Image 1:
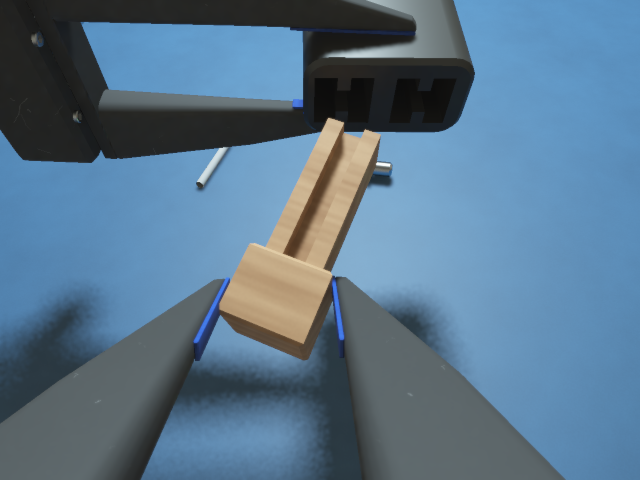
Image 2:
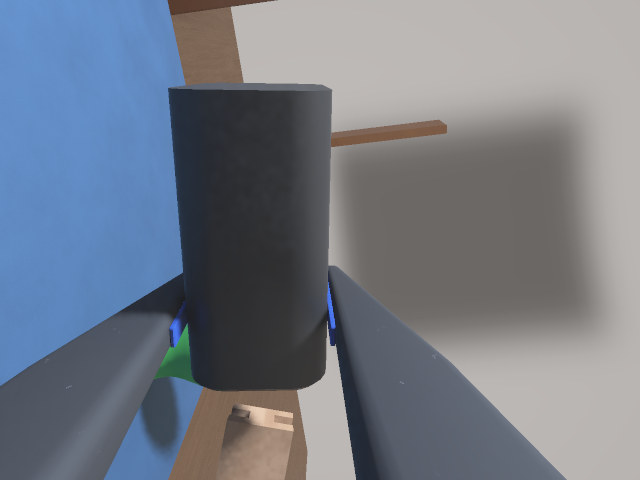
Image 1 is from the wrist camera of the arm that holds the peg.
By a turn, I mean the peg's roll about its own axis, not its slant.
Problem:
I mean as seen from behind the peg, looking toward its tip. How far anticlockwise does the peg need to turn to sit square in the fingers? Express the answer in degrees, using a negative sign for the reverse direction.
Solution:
-2
